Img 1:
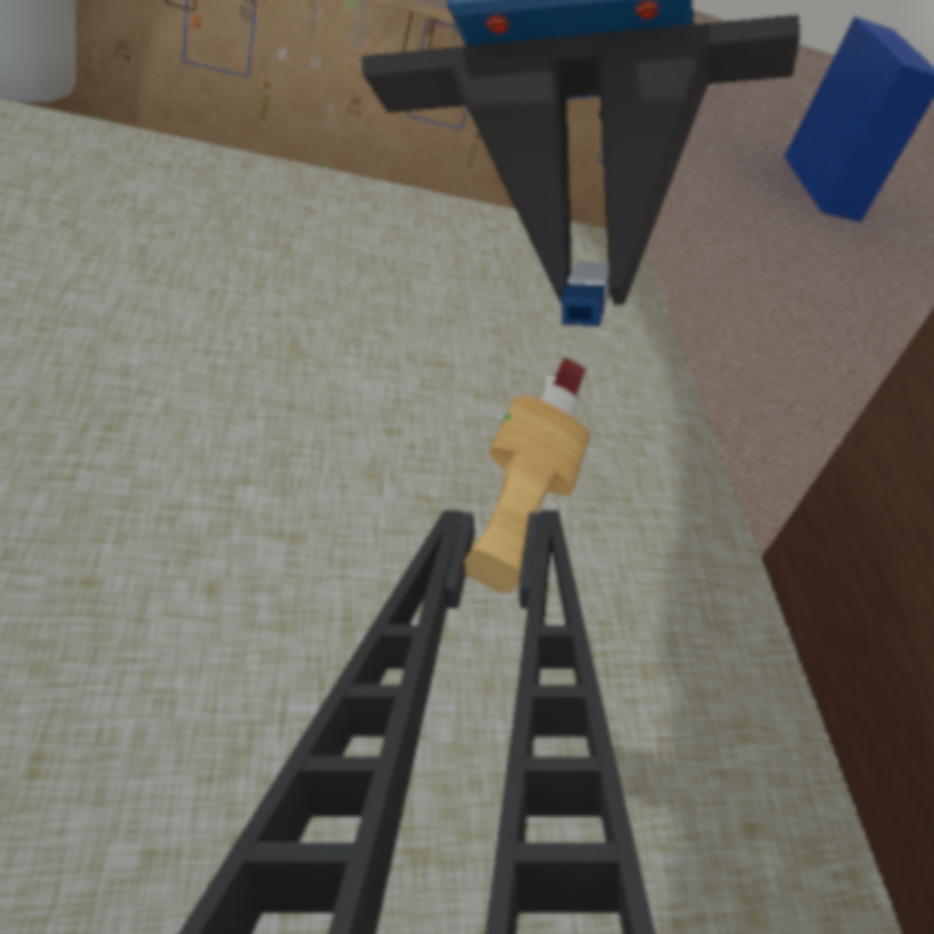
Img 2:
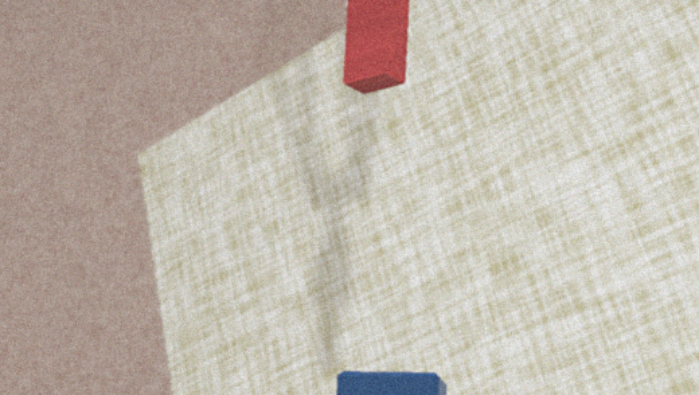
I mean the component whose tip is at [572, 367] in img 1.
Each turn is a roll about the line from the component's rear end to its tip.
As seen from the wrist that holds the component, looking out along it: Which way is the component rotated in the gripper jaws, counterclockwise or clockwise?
clockwise
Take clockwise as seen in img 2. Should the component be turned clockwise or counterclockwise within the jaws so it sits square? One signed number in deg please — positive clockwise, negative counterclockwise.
+29
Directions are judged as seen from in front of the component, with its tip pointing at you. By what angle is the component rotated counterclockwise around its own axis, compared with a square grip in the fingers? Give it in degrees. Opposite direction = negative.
+29
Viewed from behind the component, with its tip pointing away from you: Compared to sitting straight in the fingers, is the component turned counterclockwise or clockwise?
clockwise
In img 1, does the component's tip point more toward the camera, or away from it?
away
